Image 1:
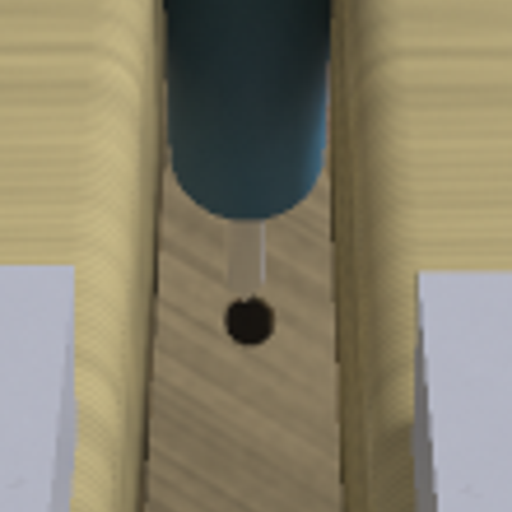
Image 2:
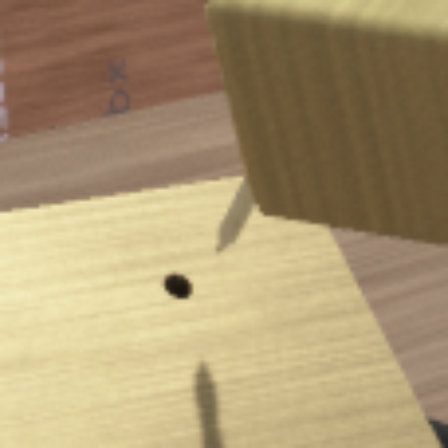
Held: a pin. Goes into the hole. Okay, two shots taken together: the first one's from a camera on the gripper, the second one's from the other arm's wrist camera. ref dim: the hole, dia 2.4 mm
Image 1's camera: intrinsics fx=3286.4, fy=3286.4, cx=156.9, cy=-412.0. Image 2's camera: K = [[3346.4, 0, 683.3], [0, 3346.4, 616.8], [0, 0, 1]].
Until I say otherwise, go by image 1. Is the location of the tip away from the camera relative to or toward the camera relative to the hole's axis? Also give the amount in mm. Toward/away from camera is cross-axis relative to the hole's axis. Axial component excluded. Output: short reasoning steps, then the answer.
Image 1: tip at [245, 299], hole at [248, 320]
Image 2: tip at [218, 252], hole at [178, 286]
Let g be the gap along the axis, d the offset away from image 1's camera, and s the offset to the right in image 1
s ≈ -0.2 mm
In image 1 it looks 1.0 mm out along the axis: 0.38 g + 0.93 d = 1.0
In image 2 it looks 4.2 mm out along the axis: 0.65 g + 0.17 d + 0.74 s = 4.2
Solving: g = 7.2 mm, d = -1.9 mm
Final answer: 1.9 mm toward
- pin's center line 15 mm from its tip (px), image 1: [246, 165]
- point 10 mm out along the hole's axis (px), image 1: [249, 239]
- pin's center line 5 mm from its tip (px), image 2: [236, 217]
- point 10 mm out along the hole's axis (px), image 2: [213, 217]
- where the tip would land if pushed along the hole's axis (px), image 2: [193, 299]
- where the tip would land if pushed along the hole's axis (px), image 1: [244, 355]
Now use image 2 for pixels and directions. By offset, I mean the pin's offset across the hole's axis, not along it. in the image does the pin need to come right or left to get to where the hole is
left
